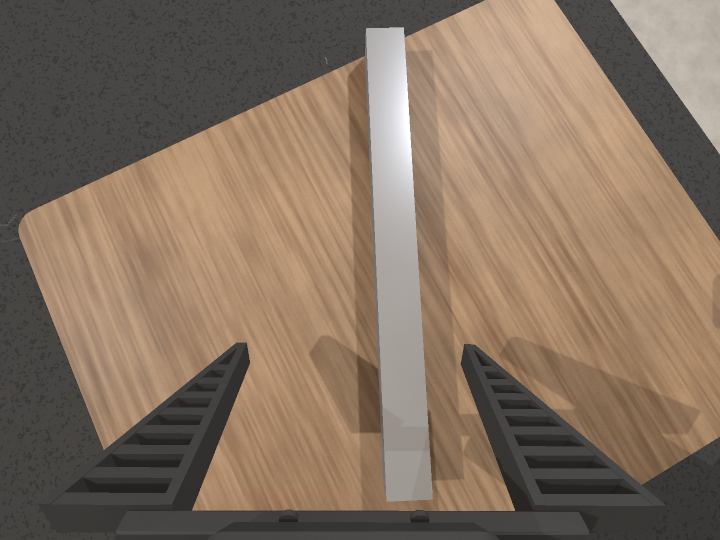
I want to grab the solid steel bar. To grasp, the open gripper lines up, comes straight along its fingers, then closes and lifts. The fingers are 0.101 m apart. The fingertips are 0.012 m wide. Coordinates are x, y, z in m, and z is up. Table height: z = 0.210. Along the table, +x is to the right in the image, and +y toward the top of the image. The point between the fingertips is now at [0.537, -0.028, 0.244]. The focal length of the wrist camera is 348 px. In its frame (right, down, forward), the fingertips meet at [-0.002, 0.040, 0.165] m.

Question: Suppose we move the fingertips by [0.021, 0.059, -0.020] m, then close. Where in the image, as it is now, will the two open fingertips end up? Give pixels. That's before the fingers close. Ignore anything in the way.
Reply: [302, 241] and [484, 243]

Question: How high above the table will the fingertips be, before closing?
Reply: 0.014 m

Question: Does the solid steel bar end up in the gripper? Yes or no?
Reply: Yes

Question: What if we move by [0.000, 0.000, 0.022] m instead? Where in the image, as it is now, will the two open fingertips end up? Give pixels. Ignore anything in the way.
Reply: [231, 357] and [478, 359]

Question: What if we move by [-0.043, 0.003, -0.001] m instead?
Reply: [159, 345] and [372, 346]

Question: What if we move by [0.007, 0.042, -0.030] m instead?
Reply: [280, 273] and [455, 275]

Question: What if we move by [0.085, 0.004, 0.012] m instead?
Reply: [435, 345] and [662, 346]
